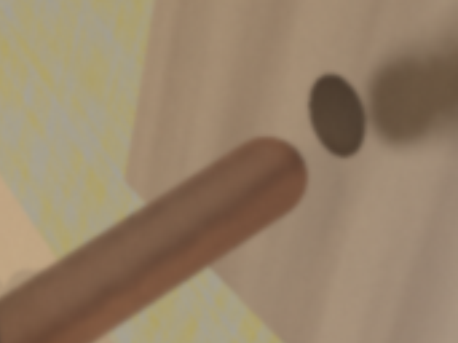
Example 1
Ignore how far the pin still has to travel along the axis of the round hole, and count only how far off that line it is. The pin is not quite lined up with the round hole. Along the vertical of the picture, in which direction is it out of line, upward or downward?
Downward

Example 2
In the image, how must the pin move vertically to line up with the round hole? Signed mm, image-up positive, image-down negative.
+2.6 mm

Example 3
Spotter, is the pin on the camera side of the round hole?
Yes

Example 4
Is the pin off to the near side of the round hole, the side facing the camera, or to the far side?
near

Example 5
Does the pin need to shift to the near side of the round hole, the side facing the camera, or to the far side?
far

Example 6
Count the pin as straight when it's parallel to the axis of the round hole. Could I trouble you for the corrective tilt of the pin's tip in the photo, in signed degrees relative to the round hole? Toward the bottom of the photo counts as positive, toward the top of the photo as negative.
+12°
